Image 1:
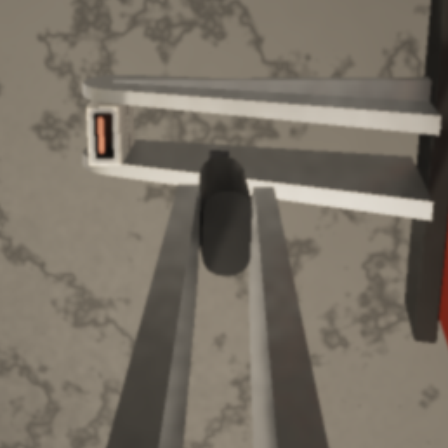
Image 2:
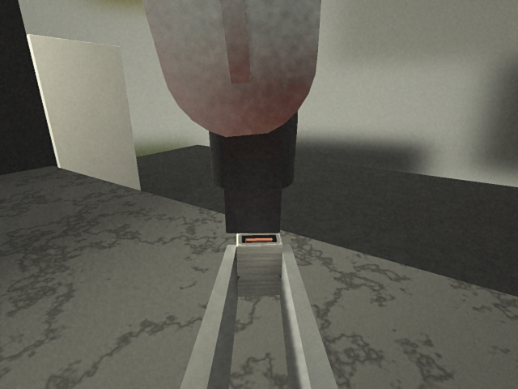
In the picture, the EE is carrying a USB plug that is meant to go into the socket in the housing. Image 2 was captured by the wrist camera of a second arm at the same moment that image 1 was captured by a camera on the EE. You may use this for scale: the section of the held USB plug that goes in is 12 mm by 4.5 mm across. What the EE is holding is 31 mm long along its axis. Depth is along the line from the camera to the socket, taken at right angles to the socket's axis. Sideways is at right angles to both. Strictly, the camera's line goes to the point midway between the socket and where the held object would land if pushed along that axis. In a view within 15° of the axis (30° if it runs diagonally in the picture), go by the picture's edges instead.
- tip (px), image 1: (218, 175)
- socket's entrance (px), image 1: (103, 136)
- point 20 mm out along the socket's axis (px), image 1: (85, 159)
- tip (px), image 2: (252, 228)
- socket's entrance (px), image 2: (259, 238)
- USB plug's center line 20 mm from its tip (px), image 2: (253, 143)
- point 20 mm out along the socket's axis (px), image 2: (259, 187)
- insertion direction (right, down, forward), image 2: [-0.01, 0.92, 0.40]
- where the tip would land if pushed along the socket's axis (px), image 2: (252, 303)
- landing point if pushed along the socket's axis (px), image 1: (220, 147)
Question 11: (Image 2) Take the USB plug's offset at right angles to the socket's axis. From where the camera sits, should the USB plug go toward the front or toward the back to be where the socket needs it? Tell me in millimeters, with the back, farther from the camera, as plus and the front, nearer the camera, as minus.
+31 mm
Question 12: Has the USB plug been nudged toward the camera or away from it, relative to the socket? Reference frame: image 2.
Toward it
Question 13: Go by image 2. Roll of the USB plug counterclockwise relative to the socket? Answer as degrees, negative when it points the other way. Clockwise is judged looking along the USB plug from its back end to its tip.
-3
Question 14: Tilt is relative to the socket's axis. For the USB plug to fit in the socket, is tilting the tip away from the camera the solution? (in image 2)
No
